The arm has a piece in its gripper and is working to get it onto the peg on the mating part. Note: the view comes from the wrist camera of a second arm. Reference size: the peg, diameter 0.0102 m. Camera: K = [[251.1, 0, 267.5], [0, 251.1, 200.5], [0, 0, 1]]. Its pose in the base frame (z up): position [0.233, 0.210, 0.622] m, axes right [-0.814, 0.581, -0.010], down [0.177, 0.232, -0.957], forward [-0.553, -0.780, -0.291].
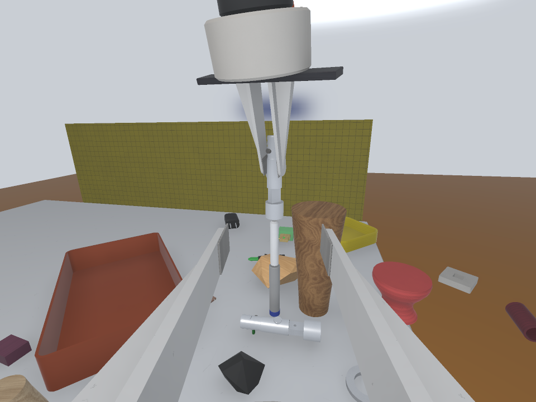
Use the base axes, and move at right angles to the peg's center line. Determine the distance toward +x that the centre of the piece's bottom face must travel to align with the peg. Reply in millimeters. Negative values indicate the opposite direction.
0.2
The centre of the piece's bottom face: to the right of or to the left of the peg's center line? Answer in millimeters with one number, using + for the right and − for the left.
0.1
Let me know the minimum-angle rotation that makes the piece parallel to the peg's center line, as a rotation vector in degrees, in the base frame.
[0, 0, 0]
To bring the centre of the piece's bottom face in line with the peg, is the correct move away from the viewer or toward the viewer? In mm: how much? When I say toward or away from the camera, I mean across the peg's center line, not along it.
Hard to tell from this view: somewhere between 7.0 mm toward and 6.0 mm away. A closer look or another angle would help.
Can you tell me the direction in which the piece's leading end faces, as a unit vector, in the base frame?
[0.00, 0.00, -1.00]
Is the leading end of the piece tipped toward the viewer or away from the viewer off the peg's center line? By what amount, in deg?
0 deg
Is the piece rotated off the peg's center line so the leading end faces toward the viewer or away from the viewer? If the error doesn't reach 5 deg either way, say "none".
none
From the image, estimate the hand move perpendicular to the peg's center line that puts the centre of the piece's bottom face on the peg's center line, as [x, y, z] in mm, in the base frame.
[0.2, 0.1, 0.0]
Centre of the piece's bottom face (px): (274, 216)
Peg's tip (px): (274, 220)
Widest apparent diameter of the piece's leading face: 18 px
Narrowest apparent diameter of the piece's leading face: 6 px
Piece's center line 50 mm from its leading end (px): (274, 174)
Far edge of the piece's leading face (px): (274, 213)
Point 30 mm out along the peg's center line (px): (274, 196)
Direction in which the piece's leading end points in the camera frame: [0.01, 0.96, 0.29]
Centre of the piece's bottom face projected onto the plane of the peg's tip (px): (274, 220)
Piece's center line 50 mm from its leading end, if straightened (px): (274, 174)
